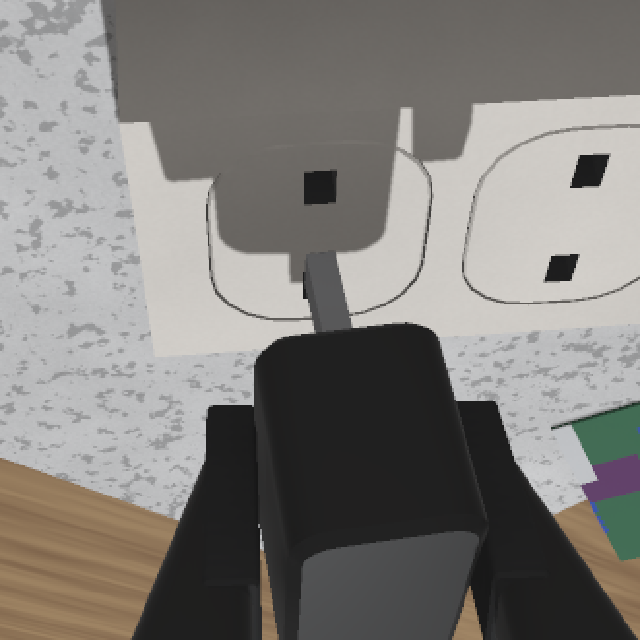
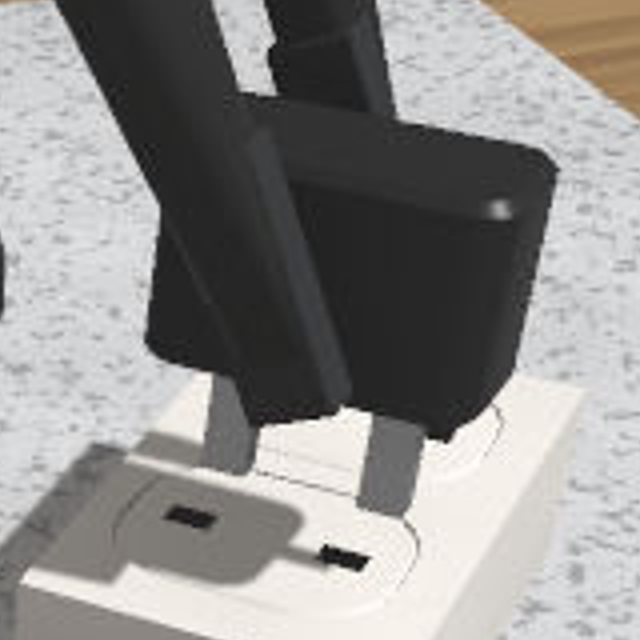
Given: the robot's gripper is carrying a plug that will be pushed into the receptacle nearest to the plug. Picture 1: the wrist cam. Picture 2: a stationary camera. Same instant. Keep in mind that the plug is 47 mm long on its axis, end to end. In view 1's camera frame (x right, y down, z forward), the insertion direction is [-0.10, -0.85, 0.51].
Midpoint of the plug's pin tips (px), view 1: (316, 312)
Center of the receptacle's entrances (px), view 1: (318, 238)
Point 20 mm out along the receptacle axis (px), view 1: (333, 351)
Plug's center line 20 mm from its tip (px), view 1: (341, 429)
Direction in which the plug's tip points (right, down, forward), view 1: [-0.17, -0.84, 0.51]
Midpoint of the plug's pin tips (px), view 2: (303, 488)
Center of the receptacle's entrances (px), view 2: (265, 537)
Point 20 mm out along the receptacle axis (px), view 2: (284, 410)
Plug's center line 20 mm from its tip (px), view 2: (327, 351)
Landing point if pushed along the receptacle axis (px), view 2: (294, 550)
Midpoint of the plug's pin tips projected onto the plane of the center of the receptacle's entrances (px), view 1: (309, 258)

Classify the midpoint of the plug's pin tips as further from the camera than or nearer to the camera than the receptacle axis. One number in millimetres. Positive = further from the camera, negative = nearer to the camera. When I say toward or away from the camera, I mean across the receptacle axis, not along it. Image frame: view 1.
4.4

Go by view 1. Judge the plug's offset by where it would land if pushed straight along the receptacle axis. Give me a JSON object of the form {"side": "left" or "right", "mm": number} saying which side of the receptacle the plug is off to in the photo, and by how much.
{"side": "left", "mm": 1.7}

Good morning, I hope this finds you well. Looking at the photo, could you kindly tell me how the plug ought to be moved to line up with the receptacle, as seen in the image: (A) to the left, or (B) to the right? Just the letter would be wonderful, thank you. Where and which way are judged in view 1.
B

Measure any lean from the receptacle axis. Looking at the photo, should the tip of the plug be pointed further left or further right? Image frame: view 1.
It should be pointed further right.

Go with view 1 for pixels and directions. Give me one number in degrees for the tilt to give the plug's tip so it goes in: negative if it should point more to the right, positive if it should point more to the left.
-4°

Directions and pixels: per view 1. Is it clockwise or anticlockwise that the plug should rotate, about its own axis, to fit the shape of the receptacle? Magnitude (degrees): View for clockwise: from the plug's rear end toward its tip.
Anticlockwise, 1°

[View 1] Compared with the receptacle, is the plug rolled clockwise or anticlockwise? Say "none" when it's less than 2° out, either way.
none

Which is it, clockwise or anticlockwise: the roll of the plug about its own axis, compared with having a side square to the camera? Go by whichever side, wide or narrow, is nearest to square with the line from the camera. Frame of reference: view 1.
Clockwise

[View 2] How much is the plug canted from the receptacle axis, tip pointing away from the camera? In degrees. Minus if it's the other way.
-4

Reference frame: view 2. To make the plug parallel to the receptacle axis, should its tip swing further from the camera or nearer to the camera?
Further
